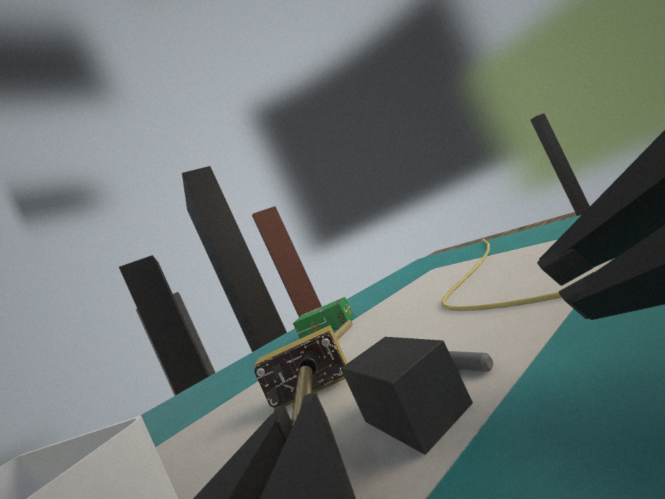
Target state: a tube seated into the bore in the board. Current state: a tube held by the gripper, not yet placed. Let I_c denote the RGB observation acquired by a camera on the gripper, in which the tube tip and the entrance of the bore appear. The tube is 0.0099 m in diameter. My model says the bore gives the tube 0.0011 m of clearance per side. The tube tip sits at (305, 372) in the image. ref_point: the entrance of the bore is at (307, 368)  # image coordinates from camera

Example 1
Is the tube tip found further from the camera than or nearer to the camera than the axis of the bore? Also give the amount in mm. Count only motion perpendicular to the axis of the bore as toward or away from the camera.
Nearer, 0.5 mm

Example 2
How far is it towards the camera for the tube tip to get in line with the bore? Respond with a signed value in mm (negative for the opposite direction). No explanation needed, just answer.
-0.5

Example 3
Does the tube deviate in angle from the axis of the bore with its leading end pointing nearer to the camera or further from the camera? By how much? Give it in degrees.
Further, 2°

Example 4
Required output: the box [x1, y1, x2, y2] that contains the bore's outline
[299, 359, 315, 376]

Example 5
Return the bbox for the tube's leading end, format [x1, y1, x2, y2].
[298, 365, 312, 379]

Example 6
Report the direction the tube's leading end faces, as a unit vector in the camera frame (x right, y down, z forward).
[-0.05, 0.02, 1.00]

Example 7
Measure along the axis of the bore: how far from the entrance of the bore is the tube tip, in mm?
10.5 mm

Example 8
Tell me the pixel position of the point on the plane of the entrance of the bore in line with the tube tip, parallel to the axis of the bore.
(307, 367)
